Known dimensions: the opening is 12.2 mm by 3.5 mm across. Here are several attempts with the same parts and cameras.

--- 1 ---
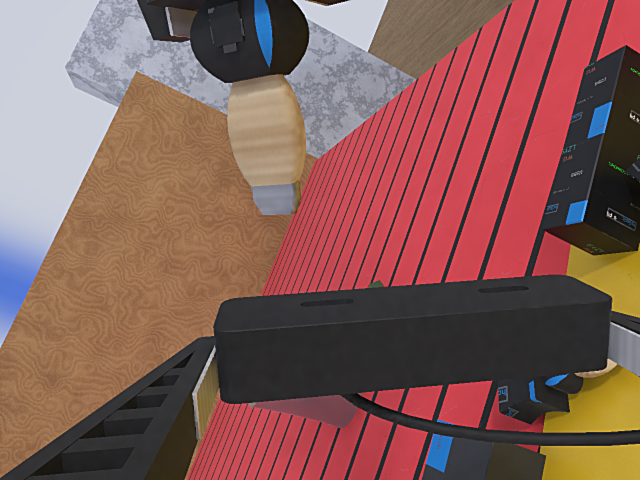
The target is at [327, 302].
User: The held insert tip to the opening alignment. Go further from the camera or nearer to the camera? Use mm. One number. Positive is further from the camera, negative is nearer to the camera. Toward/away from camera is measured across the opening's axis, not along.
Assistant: +3.8
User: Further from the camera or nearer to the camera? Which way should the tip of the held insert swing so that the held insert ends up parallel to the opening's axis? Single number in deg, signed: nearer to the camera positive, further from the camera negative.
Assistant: +1.6

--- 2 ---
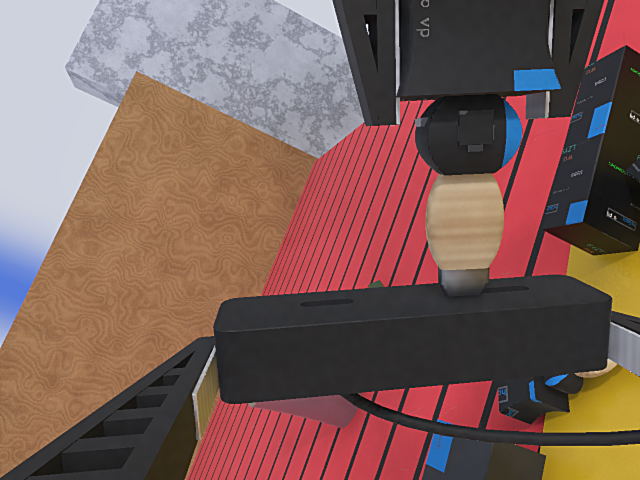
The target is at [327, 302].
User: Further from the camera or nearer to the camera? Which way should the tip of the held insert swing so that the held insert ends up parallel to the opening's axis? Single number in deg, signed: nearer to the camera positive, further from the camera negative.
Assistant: 0.0
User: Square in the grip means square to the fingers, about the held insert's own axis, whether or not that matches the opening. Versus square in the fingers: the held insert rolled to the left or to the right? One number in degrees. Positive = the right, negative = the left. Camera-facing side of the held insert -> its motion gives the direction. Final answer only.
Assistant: -4.3

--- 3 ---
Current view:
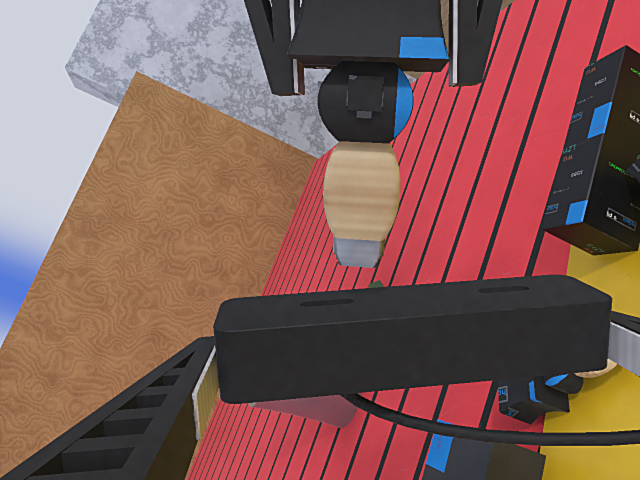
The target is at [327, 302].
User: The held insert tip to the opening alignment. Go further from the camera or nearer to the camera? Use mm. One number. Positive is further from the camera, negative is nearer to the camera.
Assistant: -0.4
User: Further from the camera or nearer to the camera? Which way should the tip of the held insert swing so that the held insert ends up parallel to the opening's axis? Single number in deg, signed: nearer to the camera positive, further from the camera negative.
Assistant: -0.4
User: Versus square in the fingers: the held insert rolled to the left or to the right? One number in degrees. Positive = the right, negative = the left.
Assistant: 0.0

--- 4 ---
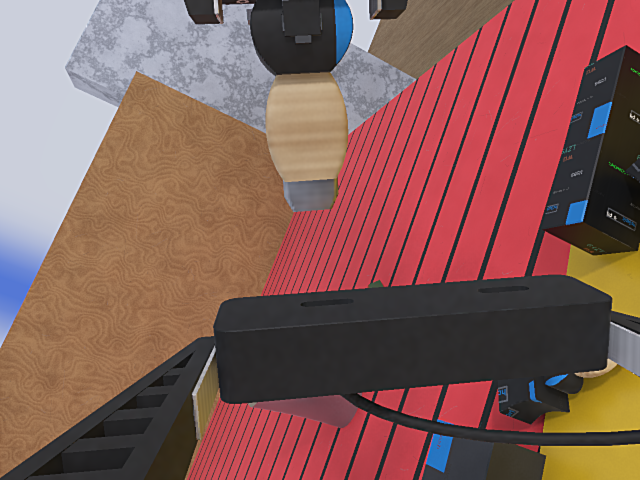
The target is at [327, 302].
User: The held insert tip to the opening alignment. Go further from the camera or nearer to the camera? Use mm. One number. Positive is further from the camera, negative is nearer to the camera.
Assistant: +3.8
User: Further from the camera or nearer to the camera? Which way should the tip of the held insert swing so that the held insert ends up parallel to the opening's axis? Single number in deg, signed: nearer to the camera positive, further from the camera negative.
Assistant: +0.1

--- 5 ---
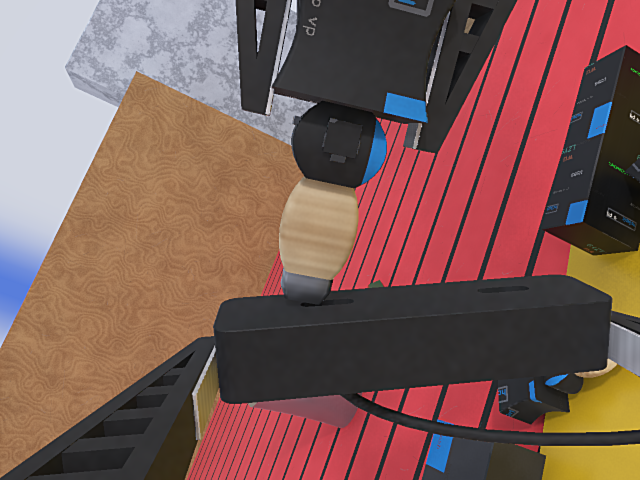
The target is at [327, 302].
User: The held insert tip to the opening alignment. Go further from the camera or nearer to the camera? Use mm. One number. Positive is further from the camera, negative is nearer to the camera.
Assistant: +1.2
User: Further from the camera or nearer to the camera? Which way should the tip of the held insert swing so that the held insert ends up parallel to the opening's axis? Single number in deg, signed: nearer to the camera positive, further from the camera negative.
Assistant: -0.4
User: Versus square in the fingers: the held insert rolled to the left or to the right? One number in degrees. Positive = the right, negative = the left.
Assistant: 0.0

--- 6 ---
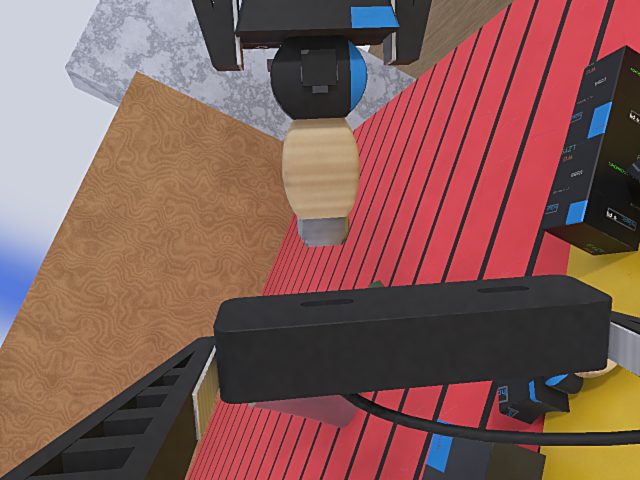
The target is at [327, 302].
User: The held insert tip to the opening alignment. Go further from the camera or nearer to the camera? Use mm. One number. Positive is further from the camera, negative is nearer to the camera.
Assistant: 0.0
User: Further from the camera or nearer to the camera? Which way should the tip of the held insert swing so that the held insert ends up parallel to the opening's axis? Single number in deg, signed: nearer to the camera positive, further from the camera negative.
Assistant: 0.0
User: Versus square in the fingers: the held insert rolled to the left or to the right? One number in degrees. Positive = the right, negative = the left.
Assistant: 0.0

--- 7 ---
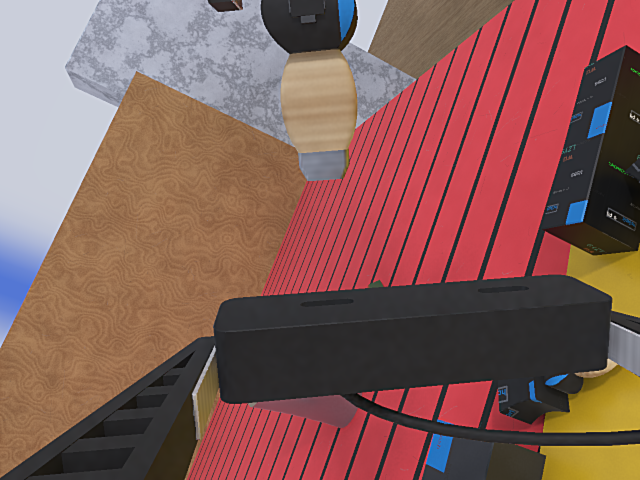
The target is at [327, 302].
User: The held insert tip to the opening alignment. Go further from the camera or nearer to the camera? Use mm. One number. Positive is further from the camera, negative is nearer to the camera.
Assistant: -5.3
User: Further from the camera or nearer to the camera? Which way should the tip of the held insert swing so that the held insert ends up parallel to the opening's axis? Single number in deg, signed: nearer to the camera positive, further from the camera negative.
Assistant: +0.4

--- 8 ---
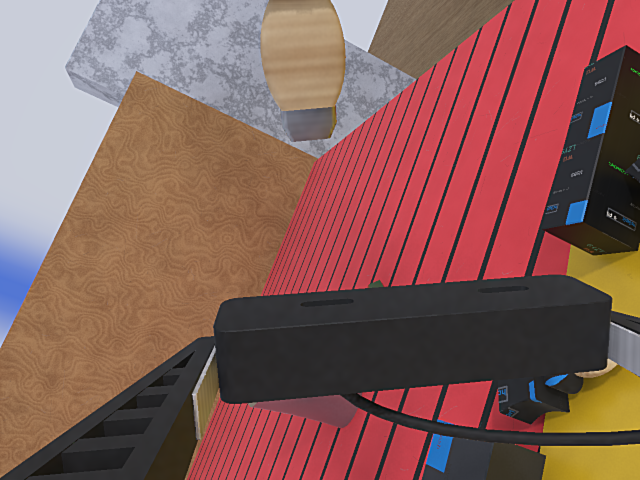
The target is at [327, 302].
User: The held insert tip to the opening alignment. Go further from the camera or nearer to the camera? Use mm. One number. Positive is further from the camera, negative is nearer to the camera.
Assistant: +1.4
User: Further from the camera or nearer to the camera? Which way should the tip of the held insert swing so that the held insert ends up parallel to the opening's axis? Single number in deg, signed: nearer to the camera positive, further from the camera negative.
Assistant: +6.9
